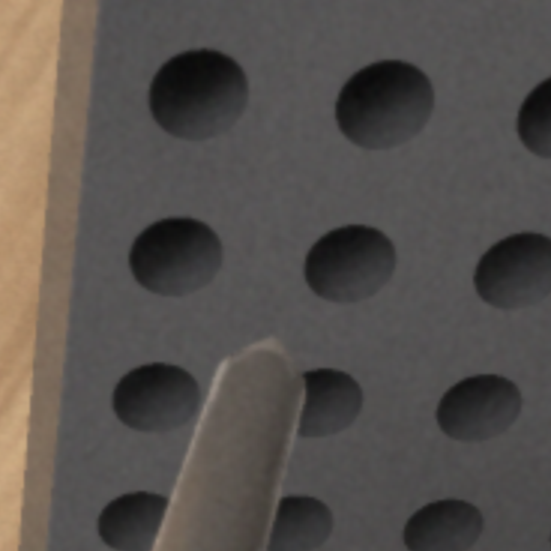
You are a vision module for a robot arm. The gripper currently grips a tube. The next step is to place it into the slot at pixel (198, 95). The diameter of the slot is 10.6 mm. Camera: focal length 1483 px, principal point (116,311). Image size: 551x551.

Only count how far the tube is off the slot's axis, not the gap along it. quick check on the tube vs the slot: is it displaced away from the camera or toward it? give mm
away from the camera, 18.5 mm

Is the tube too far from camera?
Yes

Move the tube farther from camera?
No

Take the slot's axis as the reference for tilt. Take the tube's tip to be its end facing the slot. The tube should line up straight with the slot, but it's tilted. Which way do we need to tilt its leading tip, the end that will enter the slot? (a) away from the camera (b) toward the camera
b

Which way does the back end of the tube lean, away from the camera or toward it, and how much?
Toward the camera, 9.9 degrees.

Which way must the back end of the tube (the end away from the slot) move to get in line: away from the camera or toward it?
Away from the camera

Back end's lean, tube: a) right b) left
b

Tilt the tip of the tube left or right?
Left

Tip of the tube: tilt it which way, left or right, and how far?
16.2° to the left
